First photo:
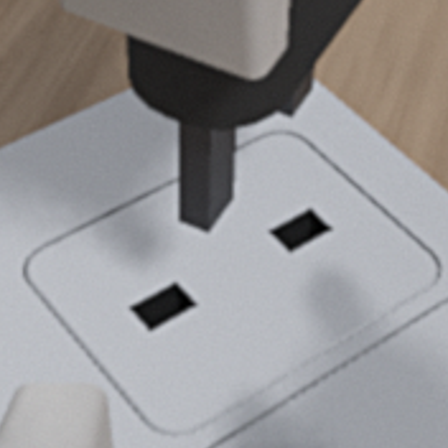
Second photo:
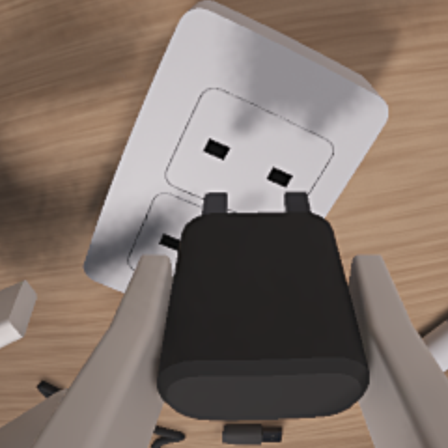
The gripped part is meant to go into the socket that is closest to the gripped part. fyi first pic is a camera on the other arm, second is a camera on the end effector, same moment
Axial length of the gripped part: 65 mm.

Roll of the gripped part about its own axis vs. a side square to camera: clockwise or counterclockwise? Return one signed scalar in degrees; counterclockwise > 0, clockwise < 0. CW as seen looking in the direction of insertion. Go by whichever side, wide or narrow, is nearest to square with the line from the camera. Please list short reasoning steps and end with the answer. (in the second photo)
Across its tip, its midline runs from (205,197) to (306,196)
Square to the camera, that would run from (205,199) to (306,195)
So it's rolled about 2° clockwise
Answer: -2
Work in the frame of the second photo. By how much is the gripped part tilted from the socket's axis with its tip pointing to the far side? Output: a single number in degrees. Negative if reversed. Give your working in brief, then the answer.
If it were straight, the gripped part would be seen about 29° from end-on
It's seen about 32° from end-on
Its tail end leans 32 - 29 = 3° to the far side, so its tip points to the near side
Answer: -3
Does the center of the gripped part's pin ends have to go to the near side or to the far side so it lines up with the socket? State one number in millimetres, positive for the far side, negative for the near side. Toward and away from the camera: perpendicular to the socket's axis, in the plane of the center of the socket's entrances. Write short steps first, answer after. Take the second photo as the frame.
The second photo: tip at (255,197), socket at (248,163)
The first photo: tip at (248,154), socket at (234,267)
Let g be the gap along the axis, d the offset away from the second photo's camera, and s the offset to the right in the second photo
s ≈ 2.0 mm
In the second photo it looks 9.3 mm out along the axis: 0.43 g + 0.9 d - 0.01 s = 9.3
In the first photo it looks 13.6 mm out along the axis: 0.66 g - 0.35 d + 0.66 s = 13.6
Solving: g = 19.2 mm, d = 1.2 mm
Answer: -1.2
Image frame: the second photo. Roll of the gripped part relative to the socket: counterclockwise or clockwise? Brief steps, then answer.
Across its tip, its midline runs from (205,197) to (306,196)
Matched to the socket, that would run from (209,177) to (299,215)
So it's rolled about 27° counterclockwise
Answer: Counterclockwise
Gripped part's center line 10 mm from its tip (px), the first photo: (252,93)
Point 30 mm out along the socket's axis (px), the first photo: (230,93)
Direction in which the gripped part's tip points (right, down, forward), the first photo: [-0.09, 0.70, 0.71]
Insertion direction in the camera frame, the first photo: [-0.05, 0.71, 0.70]
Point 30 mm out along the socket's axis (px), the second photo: (248,213)
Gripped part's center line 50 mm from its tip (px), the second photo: (261,333)
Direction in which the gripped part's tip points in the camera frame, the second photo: [-0.03, -0.51, 0.86]
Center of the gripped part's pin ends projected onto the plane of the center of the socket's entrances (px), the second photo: (254,167)
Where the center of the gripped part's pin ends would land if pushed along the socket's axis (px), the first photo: (249,260)
